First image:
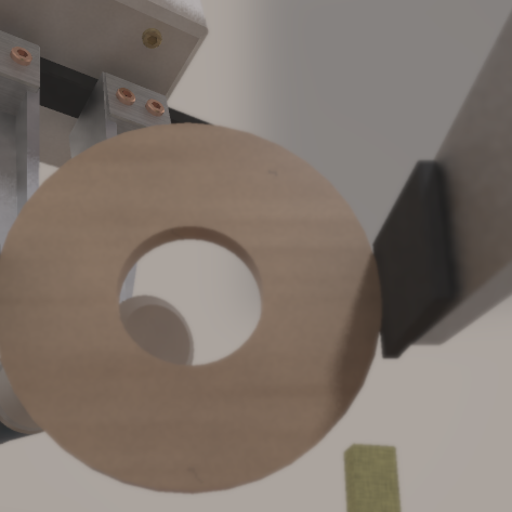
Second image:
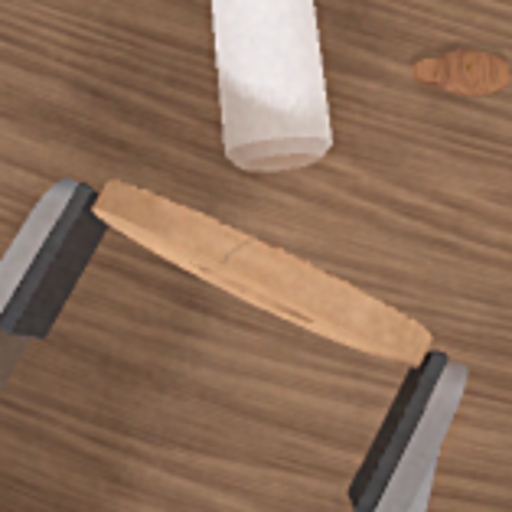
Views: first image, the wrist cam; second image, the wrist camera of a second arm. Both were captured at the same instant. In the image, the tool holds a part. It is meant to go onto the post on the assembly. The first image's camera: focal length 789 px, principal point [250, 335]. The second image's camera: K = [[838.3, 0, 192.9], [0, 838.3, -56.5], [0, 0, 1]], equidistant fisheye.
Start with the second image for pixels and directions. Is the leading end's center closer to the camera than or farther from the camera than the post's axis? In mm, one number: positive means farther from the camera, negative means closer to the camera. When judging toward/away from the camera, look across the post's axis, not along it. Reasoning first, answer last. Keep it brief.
The second image: leading end at [267, 266], post at [280, 162]
The first image: leading end at [190, 305], post at [156, 342]
Let g be the gap along the axis, d the offset away from the second image's camera, and s the offset to the right in the second image
s ≈ -3.3 mm
In the second image it looks 14.7 mm out along the axis: 0.98 g + 0.19 d = 14.7
In the first image it looks -3.1 mm across the axis (down is positive): 0.89 d + 0.45 s = -3.1
Solving: g = 15.4 mm, d = -1.8 mm
Answer: -1.8

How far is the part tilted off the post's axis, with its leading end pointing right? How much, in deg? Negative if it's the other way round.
32
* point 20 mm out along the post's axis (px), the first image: [229, 314]
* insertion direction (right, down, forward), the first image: [-0.58, 0.20, 0.79]
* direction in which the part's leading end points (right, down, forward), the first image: [-0.07, 0.29, 0.96]
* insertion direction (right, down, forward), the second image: [-0.07, -0.89, 0.44]
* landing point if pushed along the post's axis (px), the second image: [257, 163]
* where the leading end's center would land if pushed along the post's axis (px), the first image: [138, 327]

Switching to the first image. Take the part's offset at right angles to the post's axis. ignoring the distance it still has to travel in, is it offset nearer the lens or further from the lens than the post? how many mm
nearer the lens, 2.1 mm
